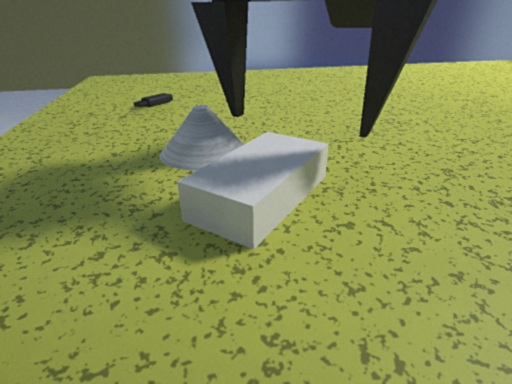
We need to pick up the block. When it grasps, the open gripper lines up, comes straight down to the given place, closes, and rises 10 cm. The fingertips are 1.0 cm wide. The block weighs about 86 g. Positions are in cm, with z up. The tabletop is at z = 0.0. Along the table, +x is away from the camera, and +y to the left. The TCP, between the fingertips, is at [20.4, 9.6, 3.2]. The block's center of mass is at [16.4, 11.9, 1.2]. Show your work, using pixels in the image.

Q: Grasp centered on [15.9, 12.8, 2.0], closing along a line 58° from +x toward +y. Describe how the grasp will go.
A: Open fingertips: [187, 155] and [316, 188]
Their height above the table: 2.0 cm
Way in: clear.
The fingers overlap it by 0.4 cm from their tips.
Width at the pads: 4.4 cm
Once gripped, the pads press on it head-on.
Weight: about 86 g
Center of mass: [261, 179], 0.9 cm horizontally from the middle of where it's gripped
The pads can hold that.
Answer: It's held firmly, and lifts cleanly.
